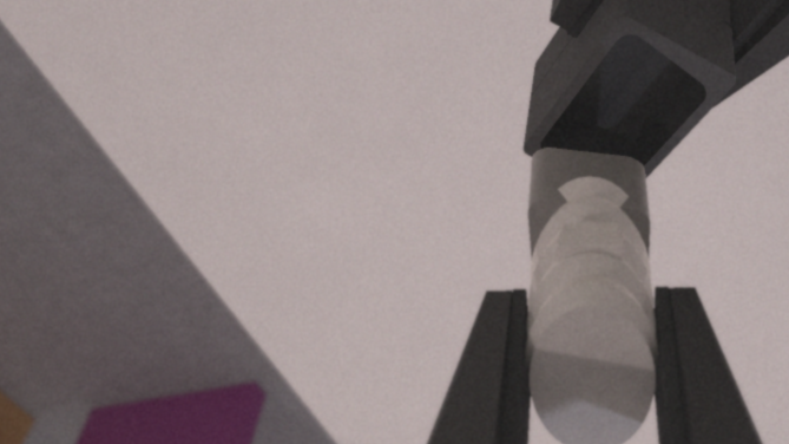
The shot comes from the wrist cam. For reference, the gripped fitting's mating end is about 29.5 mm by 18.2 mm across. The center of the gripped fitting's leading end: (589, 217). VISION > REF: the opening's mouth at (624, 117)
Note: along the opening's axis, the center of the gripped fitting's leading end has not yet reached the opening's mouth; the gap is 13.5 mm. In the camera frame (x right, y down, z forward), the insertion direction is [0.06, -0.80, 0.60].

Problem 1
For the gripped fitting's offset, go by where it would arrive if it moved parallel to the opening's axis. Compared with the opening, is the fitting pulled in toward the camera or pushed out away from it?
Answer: Pushed out
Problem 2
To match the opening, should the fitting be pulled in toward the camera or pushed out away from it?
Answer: Pulled in
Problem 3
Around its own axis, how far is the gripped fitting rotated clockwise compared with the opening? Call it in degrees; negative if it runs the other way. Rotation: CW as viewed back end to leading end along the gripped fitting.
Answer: -31.6
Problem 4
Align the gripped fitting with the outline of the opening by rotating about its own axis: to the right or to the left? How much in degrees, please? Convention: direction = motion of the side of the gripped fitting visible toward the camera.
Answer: 31.6° right
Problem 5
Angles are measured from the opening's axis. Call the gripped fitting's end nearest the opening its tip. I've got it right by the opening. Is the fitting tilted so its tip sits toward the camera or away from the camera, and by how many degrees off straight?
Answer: Tip away from the camera, 10.3°
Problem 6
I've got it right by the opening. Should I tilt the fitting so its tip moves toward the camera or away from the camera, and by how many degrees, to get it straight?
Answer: Tip toward the camera, 10.3°
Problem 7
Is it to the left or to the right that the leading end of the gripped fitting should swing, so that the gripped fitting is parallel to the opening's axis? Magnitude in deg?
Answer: 3.3° right
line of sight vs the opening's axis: 41.4°
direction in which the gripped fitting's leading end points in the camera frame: [-0.01, -0.68, 0.73]
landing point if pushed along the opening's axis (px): (593, 161)
